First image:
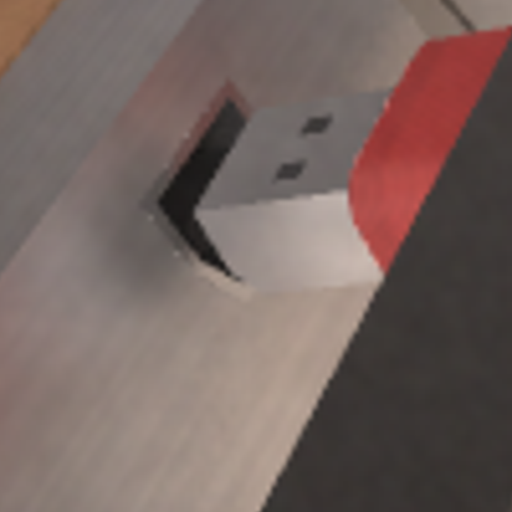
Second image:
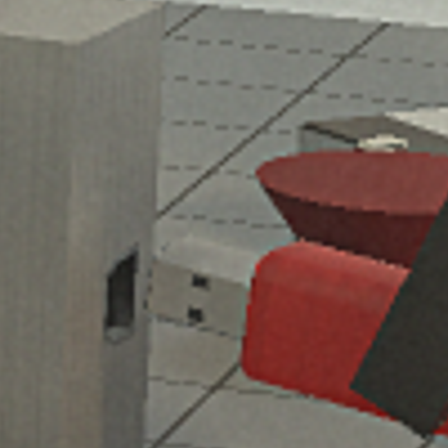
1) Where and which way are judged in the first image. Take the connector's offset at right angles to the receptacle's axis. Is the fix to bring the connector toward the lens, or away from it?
Away from the lens, 2.6 mm.
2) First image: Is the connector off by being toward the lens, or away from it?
Toward the lens, 2.6 mm.
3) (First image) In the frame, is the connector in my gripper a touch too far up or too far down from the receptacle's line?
down
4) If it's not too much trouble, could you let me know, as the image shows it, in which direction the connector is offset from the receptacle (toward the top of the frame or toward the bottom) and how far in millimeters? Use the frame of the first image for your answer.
Toward the bottom of the frame, 0.9 mm
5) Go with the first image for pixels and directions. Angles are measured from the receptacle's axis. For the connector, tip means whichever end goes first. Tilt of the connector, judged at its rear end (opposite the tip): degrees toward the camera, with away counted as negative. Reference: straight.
-9°
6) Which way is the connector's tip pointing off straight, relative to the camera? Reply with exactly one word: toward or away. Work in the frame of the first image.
toward
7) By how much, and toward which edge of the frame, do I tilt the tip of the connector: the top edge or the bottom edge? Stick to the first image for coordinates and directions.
3° toward the bottom edge
